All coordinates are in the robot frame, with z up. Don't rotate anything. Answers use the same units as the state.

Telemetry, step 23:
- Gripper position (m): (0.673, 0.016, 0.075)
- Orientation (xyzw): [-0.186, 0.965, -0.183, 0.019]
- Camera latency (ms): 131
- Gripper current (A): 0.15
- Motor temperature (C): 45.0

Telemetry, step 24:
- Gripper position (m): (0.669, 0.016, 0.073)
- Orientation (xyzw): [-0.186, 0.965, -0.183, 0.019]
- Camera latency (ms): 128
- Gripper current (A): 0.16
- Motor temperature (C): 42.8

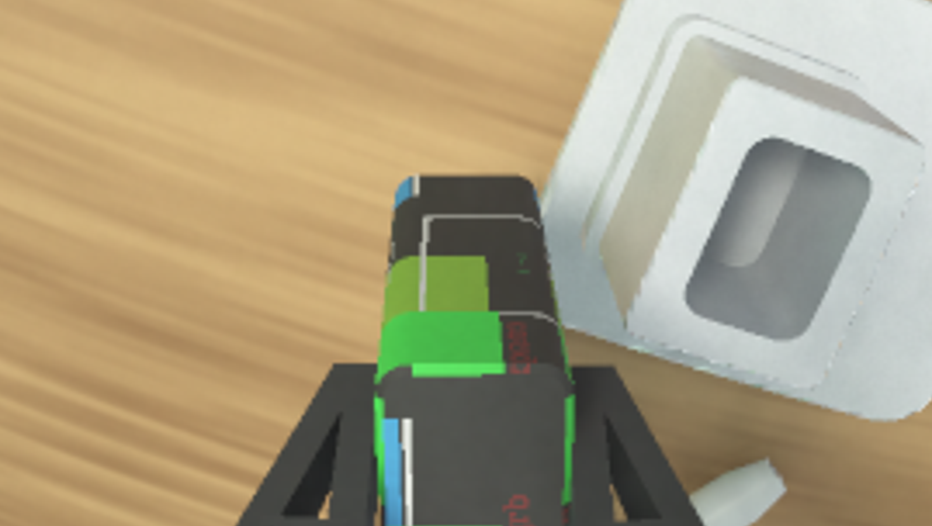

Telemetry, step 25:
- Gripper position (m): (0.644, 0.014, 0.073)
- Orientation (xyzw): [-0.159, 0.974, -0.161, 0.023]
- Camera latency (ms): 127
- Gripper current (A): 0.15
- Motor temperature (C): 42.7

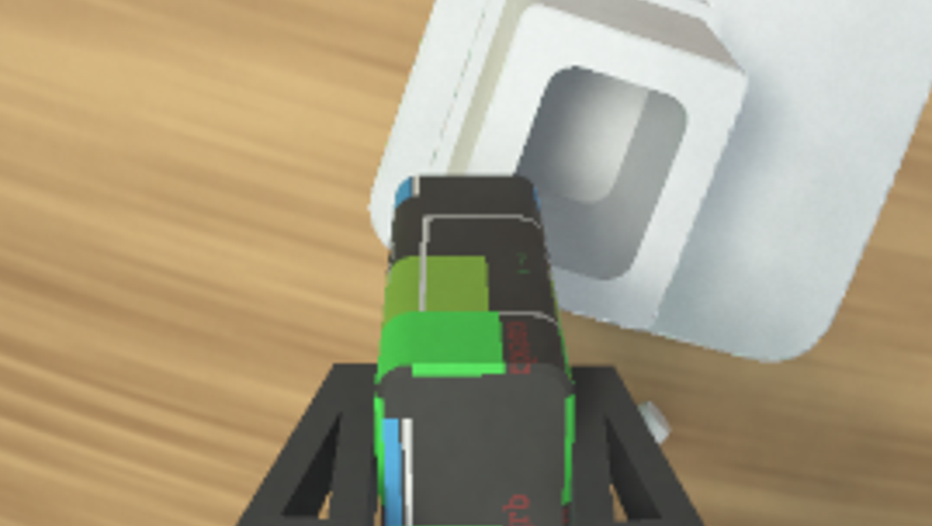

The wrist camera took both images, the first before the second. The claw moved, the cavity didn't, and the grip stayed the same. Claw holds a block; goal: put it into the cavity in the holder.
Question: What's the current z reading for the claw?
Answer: 0.073

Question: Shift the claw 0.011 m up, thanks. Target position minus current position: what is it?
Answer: (0.000, 0.000, 0.011)
